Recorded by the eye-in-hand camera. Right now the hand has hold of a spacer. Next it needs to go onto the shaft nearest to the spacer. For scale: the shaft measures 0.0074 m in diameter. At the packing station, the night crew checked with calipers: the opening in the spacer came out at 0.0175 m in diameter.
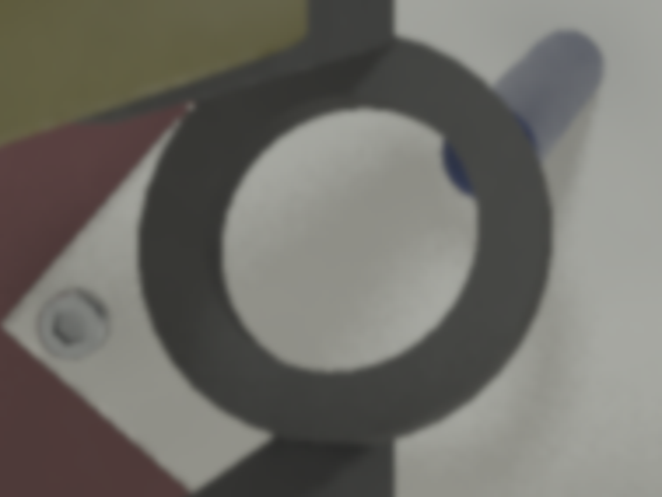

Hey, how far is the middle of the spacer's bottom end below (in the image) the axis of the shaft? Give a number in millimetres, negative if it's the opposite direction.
+2

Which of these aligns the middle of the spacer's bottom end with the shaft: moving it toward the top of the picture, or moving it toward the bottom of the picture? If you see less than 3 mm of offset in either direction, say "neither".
neither

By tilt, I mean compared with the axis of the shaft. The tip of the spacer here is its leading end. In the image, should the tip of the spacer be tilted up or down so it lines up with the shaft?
up

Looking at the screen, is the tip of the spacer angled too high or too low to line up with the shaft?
Too low
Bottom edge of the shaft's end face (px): [487, 194]
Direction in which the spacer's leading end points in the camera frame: [0.04, 0.33, 0.94]
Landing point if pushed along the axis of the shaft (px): [413, 183]
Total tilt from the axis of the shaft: 21 degrees
